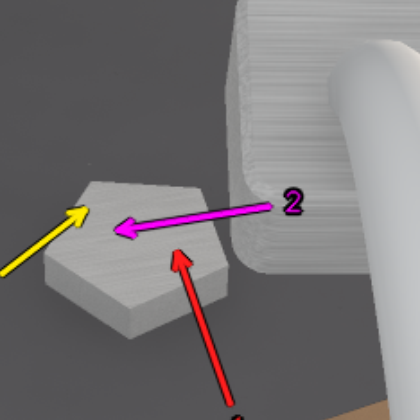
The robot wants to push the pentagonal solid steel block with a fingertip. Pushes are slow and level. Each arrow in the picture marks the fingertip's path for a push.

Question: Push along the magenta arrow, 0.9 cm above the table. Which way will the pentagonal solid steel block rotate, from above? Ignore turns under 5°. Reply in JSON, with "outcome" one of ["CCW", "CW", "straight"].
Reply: {"outcome": "CCW"}
